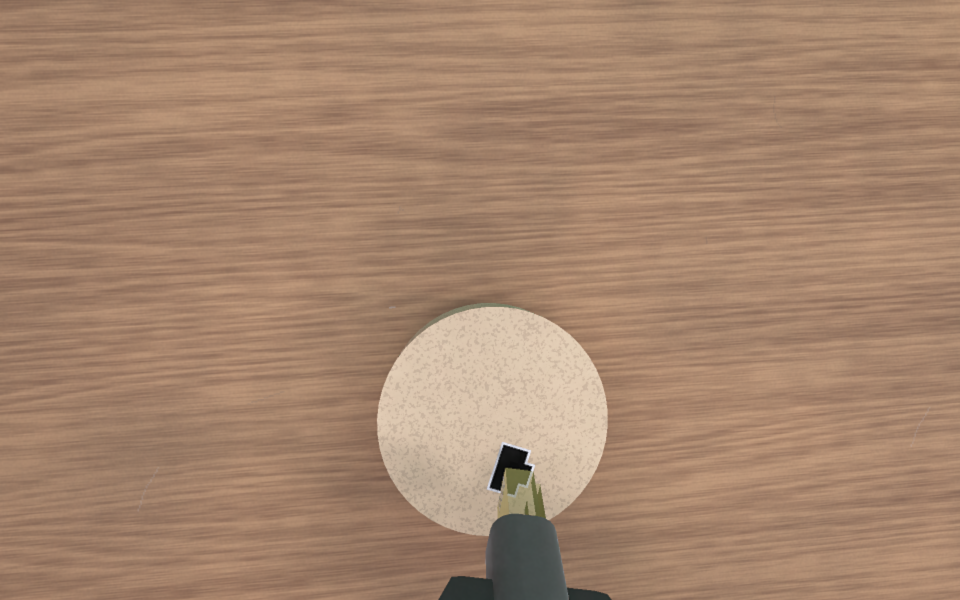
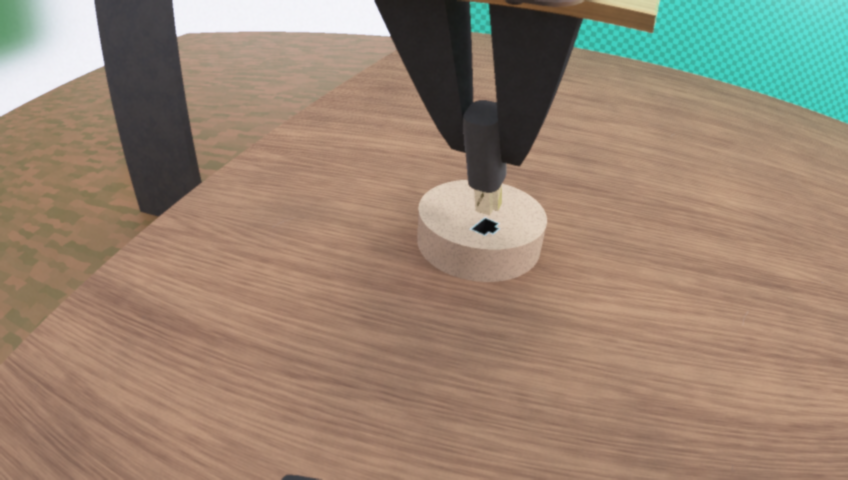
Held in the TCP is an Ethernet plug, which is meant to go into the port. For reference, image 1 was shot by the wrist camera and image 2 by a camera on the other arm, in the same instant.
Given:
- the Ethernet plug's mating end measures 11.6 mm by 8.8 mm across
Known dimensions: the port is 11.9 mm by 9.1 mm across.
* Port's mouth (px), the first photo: (508, 469)
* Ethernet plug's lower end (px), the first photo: (515, 488)
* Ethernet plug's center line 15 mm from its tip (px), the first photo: (520, 541)
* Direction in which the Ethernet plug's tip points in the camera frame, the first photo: [0.00, -0.35, 0.94]
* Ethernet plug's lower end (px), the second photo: (488, 204)
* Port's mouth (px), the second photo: (485, 226)
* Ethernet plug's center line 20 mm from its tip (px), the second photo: (486, 170)
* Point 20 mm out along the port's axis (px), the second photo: (490, 186)
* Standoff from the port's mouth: 11.3 mm
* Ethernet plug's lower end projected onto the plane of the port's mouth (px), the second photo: (485, 226)
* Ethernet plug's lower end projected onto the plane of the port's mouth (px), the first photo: (508, 469)
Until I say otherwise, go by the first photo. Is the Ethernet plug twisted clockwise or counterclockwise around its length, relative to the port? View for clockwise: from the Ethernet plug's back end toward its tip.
Counterclockwise
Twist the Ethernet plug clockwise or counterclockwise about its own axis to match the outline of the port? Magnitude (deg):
9.8° clockwise
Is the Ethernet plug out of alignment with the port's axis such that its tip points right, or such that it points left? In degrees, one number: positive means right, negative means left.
+8.7
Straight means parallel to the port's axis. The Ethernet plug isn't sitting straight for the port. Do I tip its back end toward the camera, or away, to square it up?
Toward
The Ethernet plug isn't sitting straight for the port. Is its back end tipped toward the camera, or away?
Away
